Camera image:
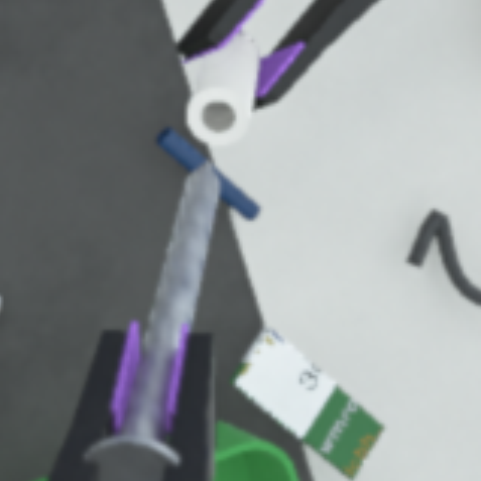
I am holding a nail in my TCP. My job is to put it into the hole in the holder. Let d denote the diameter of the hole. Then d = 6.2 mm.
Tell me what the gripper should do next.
It's lined up and straight, so push it straight in.
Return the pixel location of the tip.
(208, 163)
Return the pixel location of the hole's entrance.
(218, 116)
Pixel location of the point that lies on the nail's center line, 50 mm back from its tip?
(167, 335)
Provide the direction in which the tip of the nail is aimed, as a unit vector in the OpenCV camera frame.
[0.06, -0.44, 0.90]
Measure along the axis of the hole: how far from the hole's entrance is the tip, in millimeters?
18.7 mm
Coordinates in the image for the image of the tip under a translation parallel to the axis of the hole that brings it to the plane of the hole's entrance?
(218, 117)
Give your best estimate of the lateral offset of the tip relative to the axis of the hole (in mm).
0.1 mm
